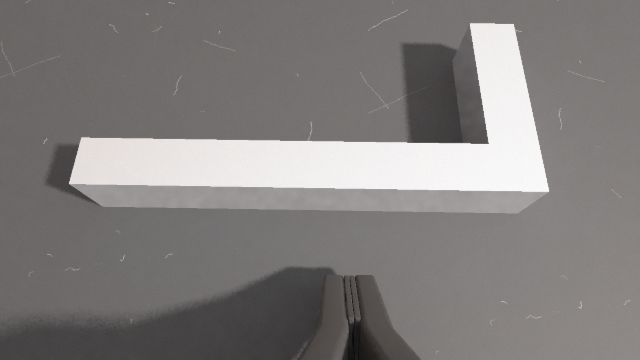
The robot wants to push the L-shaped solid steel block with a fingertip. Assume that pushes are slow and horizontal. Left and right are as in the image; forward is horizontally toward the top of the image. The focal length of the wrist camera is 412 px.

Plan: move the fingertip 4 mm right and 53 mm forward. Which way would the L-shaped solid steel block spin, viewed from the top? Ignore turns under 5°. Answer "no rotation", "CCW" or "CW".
no rotation

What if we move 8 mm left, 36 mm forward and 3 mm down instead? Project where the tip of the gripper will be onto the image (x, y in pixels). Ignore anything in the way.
(325, 196)

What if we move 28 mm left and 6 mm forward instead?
(265, 276)
